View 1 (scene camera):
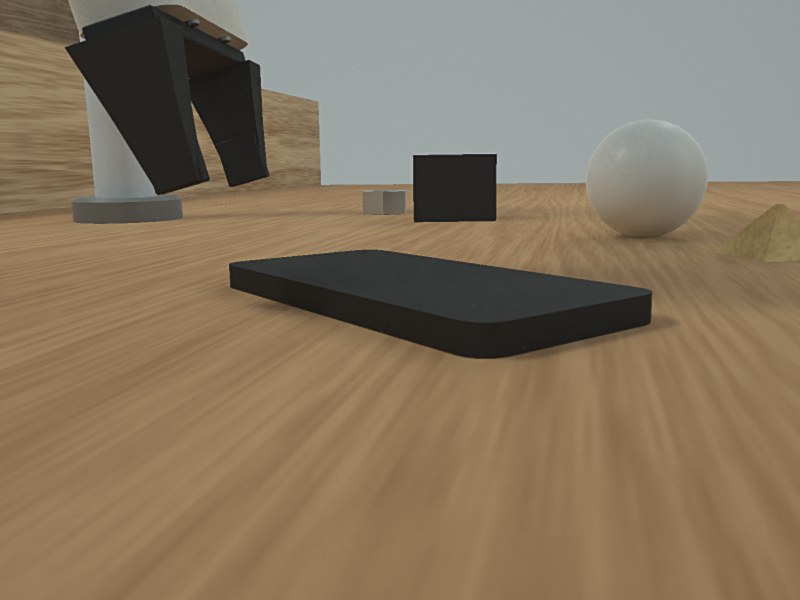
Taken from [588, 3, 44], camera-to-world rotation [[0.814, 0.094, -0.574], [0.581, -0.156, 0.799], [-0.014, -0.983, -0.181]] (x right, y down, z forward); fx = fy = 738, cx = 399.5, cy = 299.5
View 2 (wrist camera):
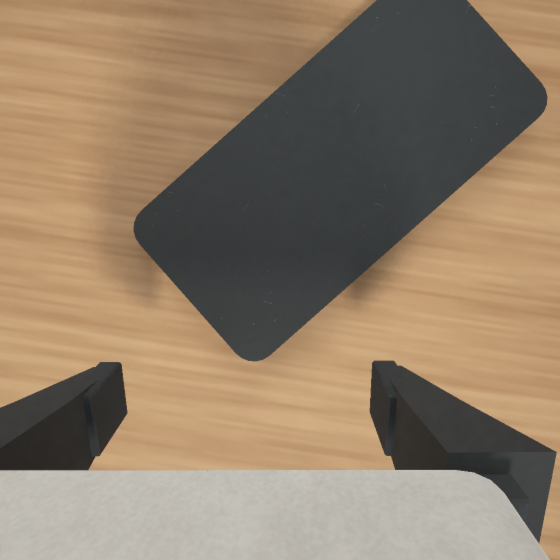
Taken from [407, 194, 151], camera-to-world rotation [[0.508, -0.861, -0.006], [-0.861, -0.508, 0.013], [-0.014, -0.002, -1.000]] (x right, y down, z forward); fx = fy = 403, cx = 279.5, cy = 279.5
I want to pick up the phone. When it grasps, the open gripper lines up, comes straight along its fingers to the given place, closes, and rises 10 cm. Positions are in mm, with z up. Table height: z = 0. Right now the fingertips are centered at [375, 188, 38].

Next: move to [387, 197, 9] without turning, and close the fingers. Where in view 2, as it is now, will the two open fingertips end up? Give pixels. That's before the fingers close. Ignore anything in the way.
[151, 323] and [346, 322]

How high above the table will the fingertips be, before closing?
9 mm

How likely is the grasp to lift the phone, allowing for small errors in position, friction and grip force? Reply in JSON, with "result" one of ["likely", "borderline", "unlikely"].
{"result": "unlikely"}
